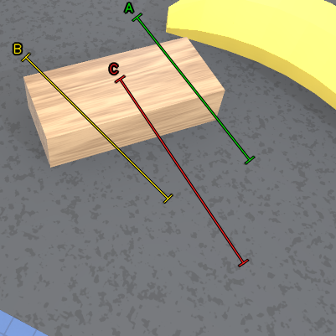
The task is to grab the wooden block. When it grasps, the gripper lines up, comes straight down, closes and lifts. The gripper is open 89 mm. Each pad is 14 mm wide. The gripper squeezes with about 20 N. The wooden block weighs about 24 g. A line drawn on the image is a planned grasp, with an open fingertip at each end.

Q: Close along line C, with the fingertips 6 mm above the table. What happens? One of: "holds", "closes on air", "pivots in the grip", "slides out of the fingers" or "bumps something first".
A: bumps something first
